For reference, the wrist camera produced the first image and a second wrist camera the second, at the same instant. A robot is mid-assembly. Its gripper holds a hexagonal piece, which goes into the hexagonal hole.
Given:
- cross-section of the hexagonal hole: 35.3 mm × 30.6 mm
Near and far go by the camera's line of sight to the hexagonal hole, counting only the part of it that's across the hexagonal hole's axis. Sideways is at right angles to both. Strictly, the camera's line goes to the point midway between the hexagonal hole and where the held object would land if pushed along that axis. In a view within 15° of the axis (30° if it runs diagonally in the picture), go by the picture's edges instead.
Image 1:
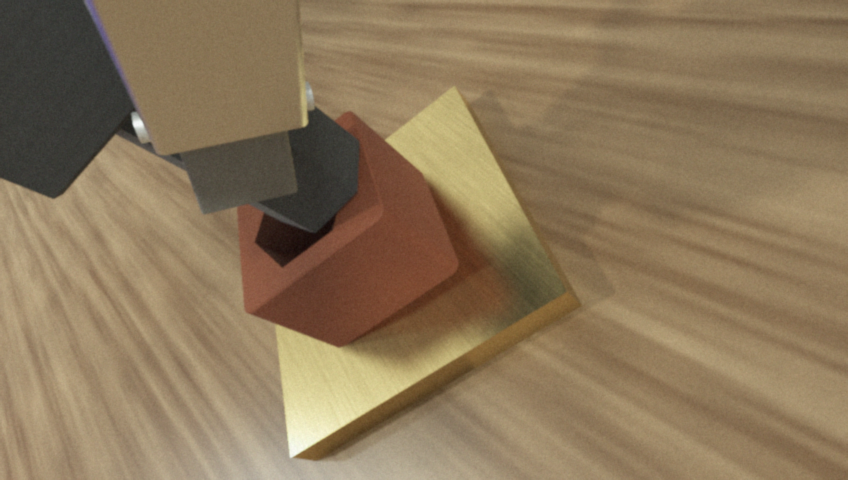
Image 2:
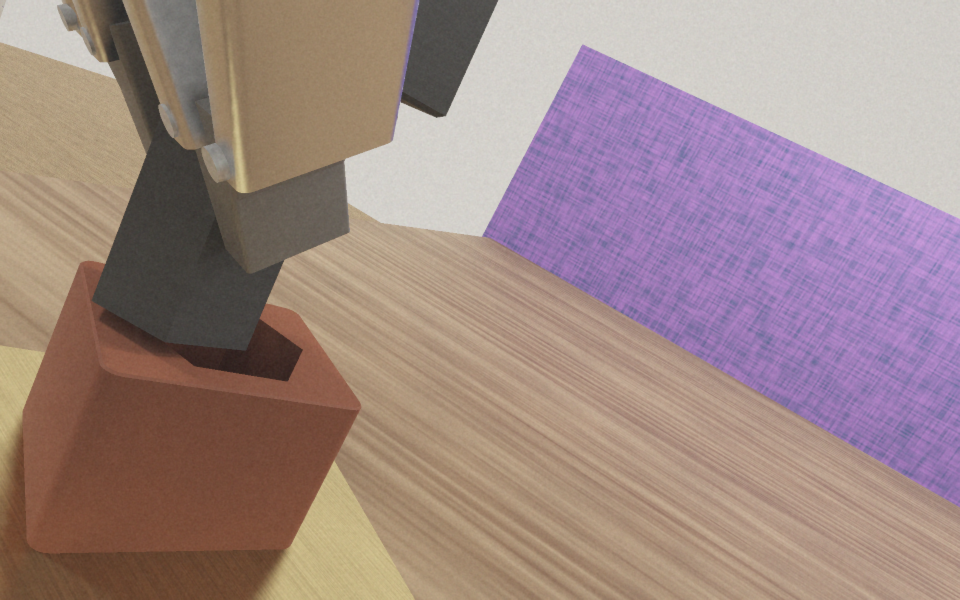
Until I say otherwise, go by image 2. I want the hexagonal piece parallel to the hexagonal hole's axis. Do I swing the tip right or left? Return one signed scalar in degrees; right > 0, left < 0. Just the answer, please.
-1
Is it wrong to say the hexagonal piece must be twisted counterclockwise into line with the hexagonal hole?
Yes
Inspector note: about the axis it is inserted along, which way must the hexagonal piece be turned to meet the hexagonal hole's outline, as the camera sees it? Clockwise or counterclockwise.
clockwise
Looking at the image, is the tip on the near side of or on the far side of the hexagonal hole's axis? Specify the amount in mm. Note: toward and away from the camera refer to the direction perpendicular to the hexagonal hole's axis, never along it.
near side, 3.8 mm
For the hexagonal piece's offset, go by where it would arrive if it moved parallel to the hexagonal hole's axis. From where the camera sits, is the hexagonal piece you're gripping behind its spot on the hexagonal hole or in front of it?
In front
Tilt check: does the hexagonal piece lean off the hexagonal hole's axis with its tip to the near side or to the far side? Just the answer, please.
near side
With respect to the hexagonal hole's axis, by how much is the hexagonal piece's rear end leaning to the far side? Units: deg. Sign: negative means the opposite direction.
3
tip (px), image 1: (319, 181)
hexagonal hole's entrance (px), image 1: (299, 207)
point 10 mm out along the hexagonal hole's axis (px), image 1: (271, 189)
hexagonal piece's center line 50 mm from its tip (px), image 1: (140, 65)
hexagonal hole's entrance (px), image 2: (223, 333)
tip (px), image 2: (177, 313)
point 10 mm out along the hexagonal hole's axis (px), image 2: (242, 289)
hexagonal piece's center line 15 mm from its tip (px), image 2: (207, 240)
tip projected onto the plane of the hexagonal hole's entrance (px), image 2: (173, 323)
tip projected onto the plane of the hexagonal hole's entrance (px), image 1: (325, 186)
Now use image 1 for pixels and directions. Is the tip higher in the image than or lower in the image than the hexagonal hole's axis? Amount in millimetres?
higher, 8.5 mm
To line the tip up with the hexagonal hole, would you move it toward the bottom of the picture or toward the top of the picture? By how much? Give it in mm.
down, 8.5 mm
